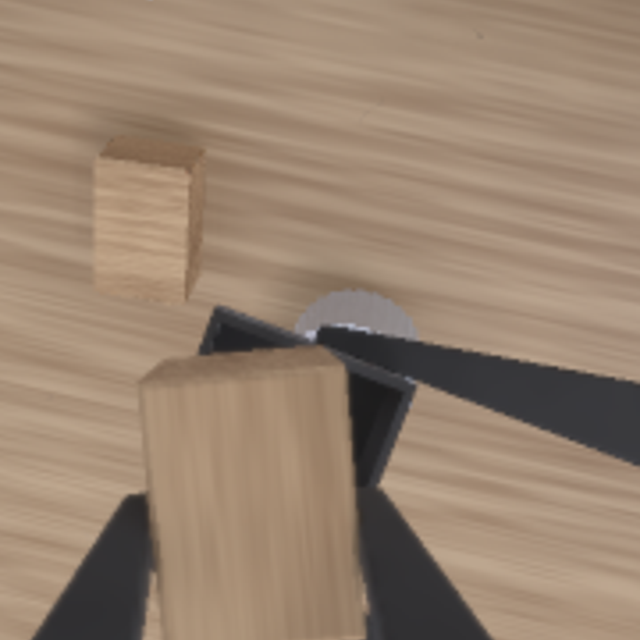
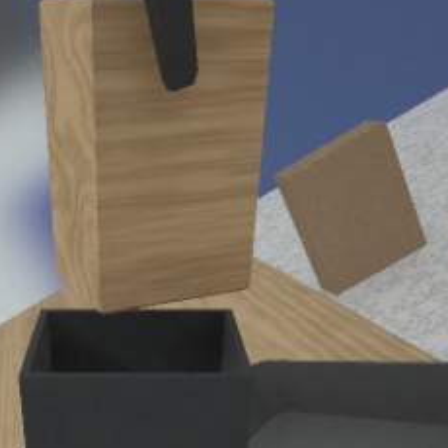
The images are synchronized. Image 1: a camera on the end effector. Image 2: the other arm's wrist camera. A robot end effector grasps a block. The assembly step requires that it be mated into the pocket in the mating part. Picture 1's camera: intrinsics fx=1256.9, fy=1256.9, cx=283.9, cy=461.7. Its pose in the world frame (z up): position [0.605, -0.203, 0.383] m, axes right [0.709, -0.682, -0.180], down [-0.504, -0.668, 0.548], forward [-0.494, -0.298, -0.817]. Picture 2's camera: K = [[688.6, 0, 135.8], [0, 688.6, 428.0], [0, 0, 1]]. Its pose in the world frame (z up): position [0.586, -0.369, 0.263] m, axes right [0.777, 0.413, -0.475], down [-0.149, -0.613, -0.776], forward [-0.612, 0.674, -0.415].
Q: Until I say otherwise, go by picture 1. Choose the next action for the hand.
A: Turn the block 26° clockwise, as seen from its tail end. Move the block 4.1 mm toward the bottom of the picture. Then push it straight in.
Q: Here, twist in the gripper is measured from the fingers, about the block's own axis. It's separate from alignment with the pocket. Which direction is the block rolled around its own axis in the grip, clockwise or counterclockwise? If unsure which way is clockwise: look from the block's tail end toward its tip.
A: counterclockwise
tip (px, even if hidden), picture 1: (252, 456)
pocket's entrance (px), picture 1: (268, 473)
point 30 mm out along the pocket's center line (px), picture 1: (272, 505)
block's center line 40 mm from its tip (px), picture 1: (253, 500)
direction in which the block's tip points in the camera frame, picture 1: [-0.03, -0.14, 0.99]
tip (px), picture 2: (150, 284)
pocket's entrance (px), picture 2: (136, 339)
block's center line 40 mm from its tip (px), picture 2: (152, 61)
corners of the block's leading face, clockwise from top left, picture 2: (61, 279), (189, 260), (243, 290), (102, 314)
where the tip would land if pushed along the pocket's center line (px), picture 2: (150, 331)
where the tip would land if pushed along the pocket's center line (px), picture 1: (251, 448)
